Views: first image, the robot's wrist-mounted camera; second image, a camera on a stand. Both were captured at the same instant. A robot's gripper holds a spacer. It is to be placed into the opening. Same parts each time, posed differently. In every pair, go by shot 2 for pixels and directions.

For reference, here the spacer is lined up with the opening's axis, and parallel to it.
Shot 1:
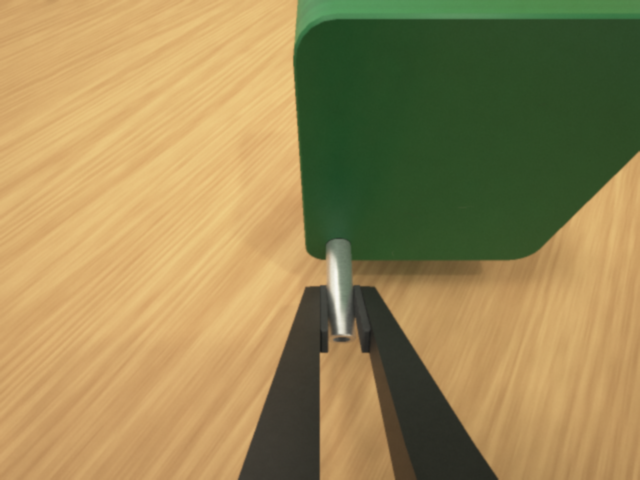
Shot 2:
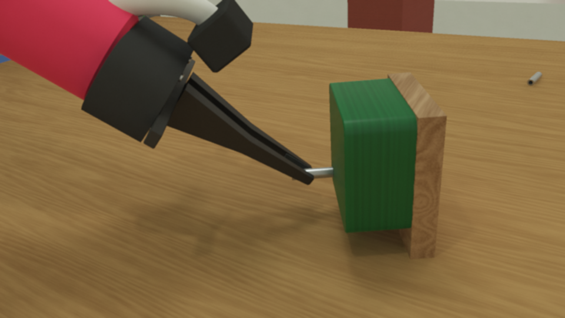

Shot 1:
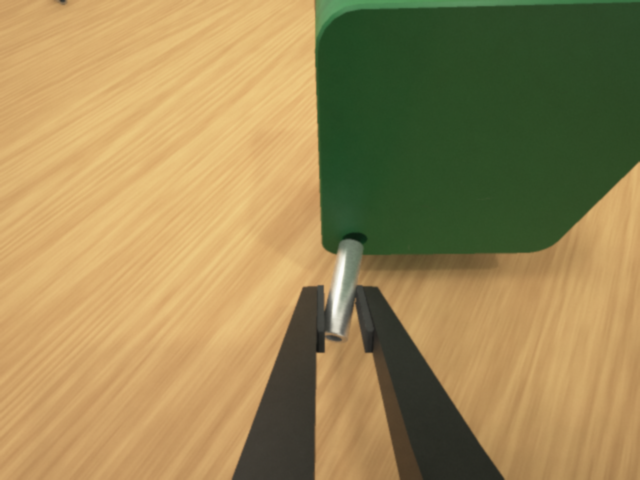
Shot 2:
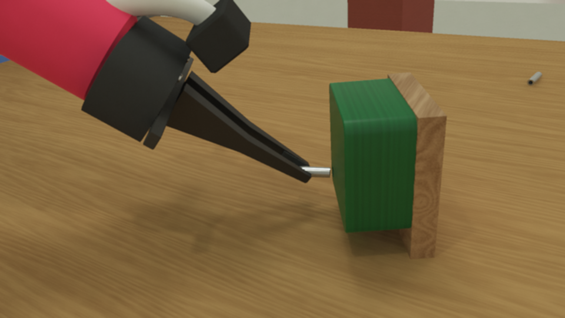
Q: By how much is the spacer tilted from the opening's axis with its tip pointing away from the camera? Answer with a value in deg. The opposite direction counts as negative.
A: -10

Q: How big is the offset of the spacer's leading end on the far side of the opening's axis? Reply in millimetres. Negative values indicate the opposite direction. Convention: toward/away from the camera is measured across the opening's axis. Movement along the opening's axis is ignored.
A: 1.3

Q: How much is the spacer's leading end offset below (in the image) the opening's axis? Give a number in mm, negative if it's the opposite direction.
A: 0.2

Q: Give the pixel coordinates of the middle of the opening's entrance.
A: [332, 172]

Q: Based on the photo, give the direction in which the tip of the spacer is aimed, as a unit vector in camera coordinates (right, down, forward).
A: [0.98, 0.03, -0.19]

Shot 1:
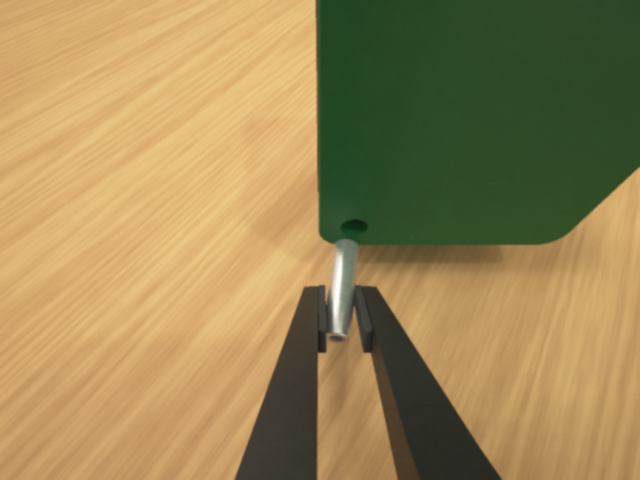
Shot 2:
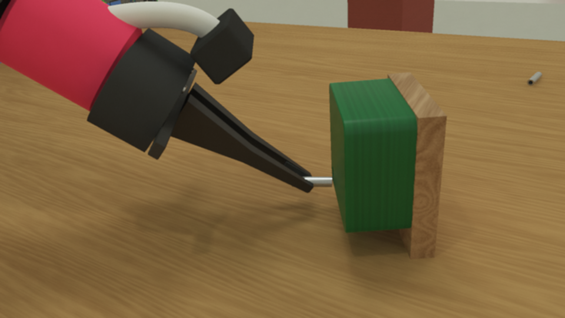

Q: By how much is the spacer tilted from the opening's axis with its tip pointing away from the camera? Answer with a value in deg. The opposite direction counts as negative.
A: -6

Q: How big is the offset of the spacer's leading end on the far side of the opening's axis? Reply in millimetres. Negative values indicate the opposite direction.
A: 5.3

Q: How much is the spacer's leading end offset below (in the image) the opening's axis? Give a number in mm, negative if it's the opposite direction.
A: 6.2

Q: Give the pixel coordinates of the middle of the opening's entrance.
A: [332, 172]

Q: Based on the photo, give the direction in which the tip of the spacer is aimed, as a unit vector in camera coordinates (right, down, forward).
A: [0.99, 0.00, -0.12]
